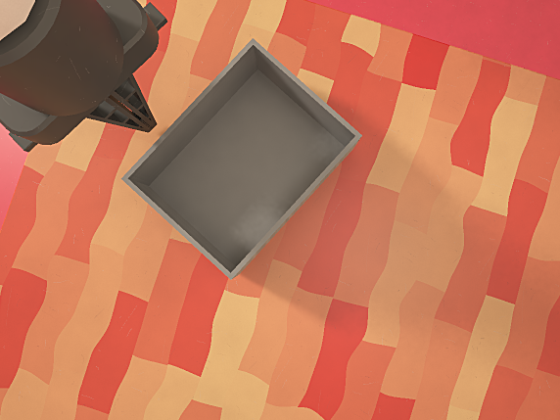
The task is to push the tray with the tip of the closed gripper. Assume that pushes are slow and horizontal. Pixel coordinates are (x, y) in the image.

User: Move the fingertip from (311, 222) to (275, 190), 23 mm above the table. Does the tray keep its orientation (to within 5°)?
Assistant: Yes
